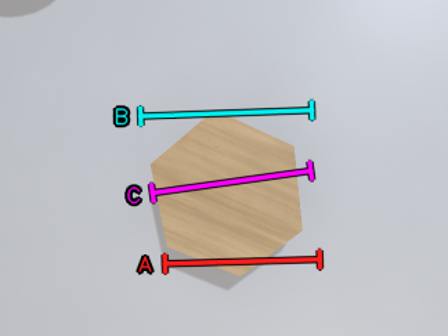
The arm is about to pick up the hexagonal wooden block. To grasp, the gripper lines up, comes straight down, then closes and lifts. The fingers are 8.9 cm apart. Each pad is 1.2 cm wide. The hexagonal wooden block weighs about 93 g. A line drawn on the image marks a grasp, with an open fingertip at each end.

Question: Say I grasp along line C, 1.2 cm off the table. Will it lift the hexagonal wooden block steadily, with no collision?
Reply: Yes
